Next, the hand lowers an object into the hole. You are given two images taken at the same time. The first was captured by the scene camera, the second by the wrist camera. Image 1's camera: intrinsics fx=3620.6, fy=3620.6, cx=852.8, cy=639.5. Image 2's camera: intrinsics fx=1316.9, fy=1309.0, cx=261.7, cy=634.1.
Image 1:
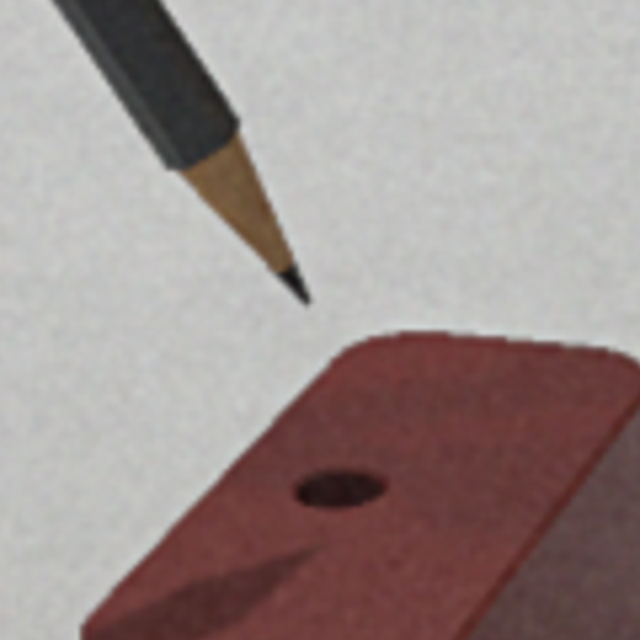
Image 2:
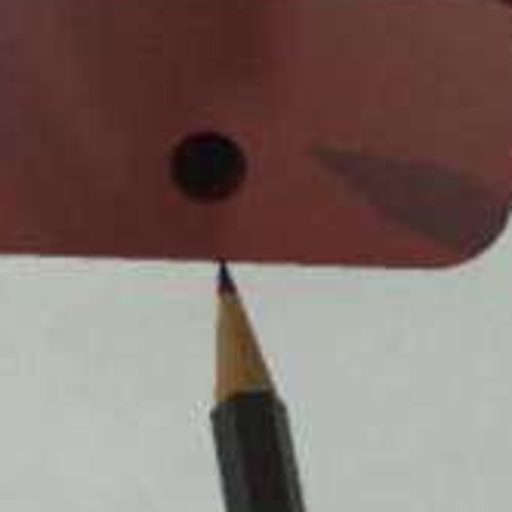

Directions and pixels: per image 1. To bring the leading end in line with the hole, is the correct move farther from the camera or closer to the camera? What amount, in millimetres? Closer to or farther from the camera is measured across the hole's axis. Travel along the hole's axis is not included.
2 mm farther
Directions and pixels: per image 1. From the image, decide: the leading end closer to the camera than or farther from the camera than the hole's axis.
Closer
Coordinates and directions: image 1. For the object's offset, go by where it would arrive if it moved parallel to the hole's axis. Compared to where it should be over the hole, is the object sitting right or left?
left
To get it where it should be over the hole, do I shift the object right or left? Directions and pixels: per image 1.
right
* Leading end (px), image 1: (309, 303)
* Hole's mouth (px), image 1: (339, 487)
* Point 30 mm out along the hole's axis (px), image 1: (320, 260)
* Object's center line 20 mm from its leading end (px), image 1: (218, 167)
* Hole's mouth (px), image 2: (208, 169)
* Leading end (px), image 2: (222, 263)
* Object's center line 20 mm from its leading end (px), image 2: (244, 389)
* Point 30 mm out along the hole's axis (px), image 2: (203, 275)
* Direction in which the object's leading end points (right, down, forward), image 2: [-0.16, -0.94, 0.30]
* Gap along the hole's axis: 25 mm
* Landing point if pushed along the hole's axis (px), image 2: (224, 174)
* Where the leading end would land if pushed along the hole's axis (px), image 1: (326, 495)
